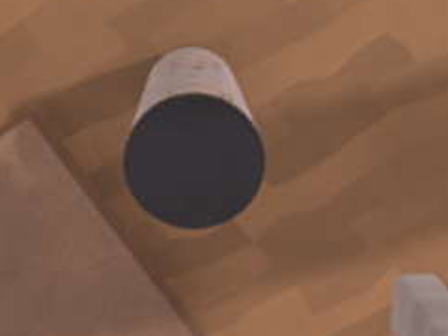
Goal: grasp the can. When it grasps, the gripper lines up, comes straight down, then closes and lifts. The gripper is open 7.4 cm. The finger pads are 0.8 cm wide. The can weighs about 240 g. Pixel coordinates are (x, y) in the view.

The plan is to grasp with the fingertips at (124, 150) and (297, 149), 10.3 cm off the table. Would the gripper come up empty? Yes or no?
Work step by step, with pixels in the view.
Way in: clear.
The fingers overlap it by 3.1 cm from their tips.
Width at the pads: 5.4 cm
Once gripped, the pads press on it head-on.
Weight: about 240 g
Center of mass: (192, 118), 0.4 cm horizontally from the middle of where it's gripped
The pads can hold that.
Answer: No
